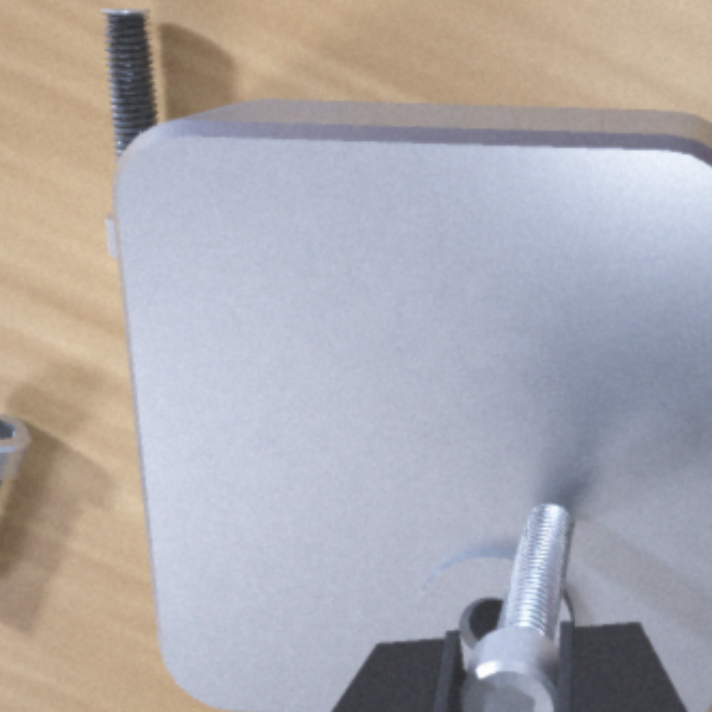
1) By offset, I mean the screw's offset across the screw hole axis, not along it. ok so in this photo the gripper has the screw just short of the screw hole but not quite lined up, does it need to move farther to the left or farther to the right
farther to the left
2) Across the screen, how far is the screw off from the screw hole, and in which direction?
2.9 mm to the right
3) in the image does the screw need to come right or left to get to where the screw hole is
left
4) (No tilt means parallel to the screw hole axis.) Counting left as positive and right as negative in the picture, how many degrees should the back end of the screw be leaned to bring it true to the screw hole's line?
2°
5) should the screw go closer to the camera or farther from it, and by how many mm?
farther from the camera, 16.1 mm
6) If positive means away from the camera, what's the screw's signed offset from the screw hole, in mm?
-16.1 mm
